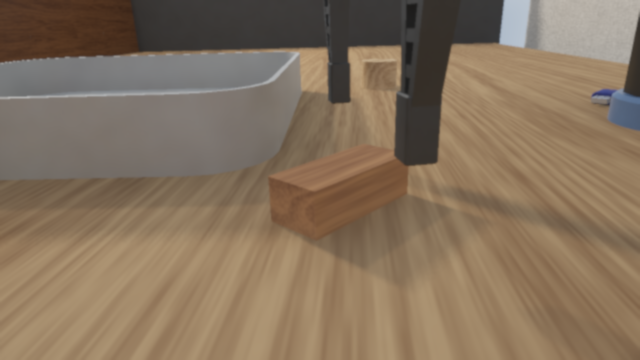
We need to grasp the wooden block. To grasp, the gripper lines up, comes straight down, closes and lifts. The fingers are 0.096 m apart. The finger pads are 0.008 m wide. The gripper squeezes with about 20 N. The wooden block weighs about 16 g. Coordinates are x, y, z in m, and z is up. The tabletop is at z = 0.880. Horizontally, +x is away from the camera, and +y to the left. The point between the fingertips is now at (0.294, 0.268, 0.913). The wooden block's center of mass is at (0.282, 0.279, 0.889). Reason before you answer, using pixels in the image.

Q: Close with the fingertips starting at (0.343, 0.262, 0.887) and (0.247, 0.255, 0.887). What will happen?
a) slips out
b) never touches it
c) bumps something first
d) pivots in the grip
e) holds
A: Open fingertips: (368, 149) and (420, 227)
Their height above the table: 0.007 m
Way in: clear.
The fingers overlap it by 0.012 m from their tips.
They meet a corner or a slope.
That's too steep for friction to hold.
Answer: a
